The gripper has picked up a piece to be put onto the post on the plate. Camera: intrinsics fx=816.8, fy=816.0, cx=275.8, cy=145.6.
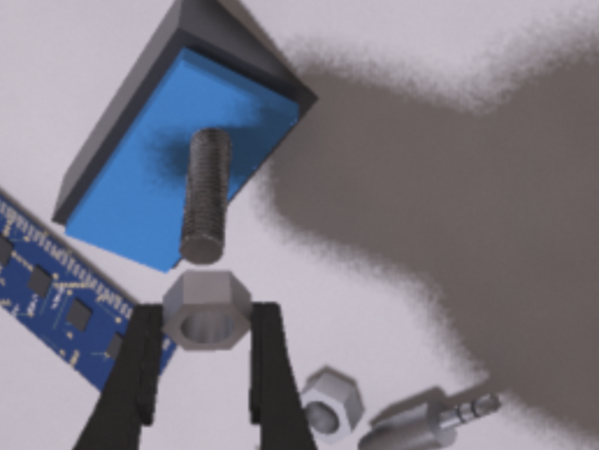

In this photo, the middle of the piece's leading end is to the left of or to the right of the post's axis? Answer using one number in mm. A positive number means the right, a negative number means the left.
2

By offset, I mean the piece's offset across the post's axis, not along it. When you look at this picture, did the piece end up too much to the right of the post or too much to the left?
right

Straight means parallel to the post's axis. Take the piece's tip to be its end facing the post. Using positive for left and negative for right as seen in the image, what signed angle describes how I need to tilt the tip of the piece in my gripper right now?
-4°

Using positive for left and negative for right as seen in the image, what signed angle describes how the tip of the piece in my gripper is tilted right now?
4°

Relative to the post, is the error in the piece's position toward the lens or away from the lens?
Away from the lens

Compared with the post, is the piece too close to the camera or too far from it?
Too far
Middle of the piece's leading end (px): [207, 293]
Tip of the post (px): [201, 252]
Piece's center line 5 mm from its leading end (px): [207, 318]
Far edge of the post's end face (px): [200, 266]
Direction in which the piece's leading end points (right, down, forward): [-0.07, -0.67, 0.74]
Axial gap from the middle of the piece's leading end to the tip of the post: 7 mm
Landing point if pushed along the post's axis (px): [210, 262]
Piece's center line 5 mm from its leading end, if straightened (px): [205, 318]
